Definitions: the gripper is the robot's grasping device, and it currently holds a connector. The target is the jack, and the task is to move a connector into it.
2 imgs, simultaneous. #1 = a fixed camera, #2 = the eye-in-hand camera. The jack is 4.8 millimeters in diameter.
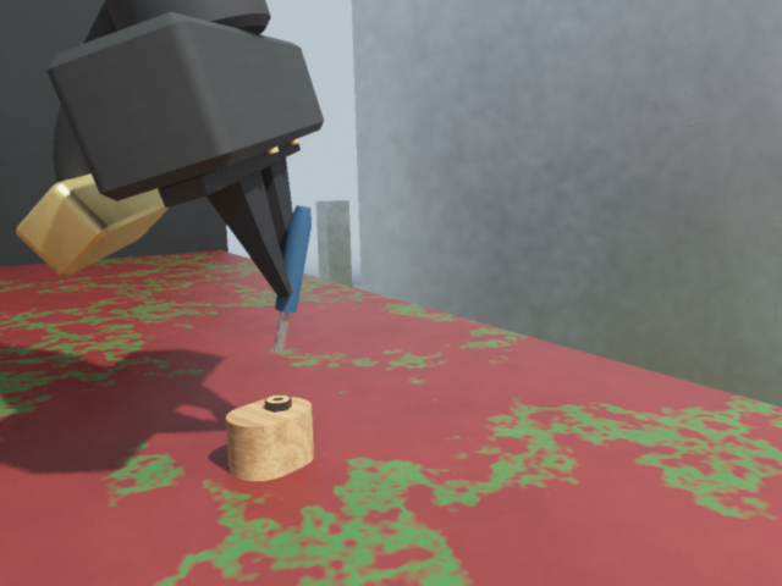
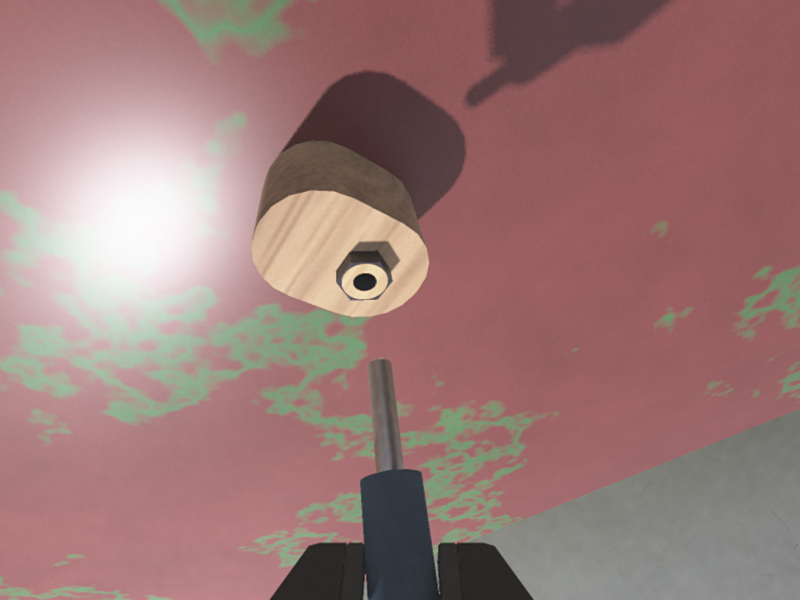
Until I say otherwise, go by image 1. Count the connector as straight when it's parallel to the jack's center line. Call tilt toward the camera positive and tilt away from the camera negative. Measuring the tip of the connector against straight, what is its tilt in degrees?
-5°
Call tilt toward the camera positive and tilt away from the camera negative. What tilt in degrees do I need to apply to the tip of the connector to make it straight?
+5°
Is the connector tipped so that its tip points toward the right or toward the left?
Its tip points toward the left.
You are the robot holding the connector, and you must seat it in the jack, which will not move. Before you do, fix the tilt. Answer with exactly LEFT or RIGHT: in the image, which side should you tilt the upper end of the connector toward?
LEFT
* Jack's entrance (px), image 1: [278, 399]
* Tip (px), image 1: [278, 352]
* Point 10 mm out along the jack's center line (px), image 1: [276, 375]
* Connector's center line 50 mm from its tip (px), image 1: [299, 230]
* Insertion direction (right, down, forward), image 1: [0.03, 0.98, 0.17]
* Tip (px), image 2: [379, 361]
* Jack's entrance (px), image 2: [364, 282]
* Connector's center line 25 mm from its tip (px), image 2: [396, 534]
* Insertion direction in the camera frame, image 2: [-0.14, -0.64, 0.75]
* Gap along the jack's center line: 19 mm
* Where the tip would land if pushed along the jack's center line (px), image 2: [368, 285]
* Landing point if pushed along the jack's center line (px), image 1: [280, 398]
